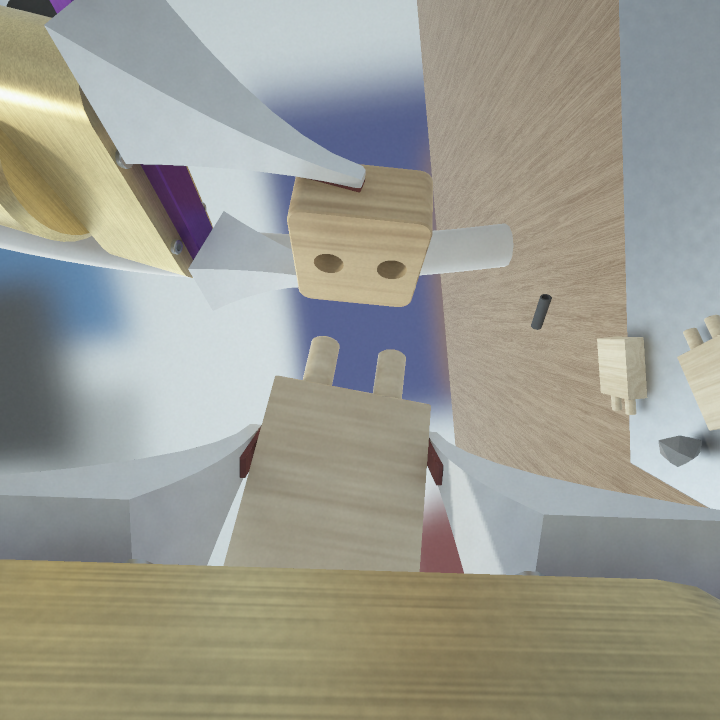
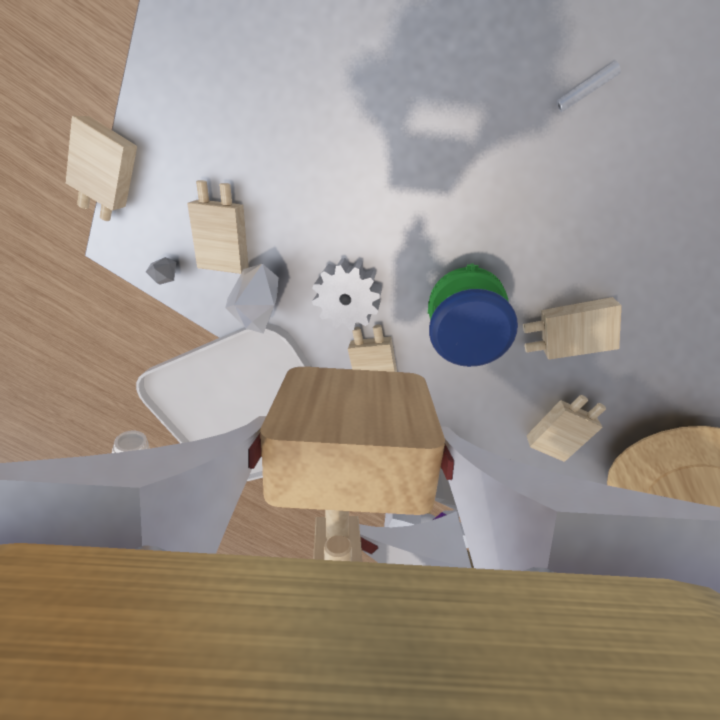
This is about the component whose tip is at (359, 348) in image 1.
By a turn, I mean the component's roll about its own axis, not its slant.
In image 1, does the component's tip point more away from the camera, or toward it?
Away
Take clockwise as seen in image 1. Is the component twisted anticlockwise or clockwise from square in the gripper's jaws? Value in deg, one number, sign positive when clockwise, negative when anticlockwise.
5
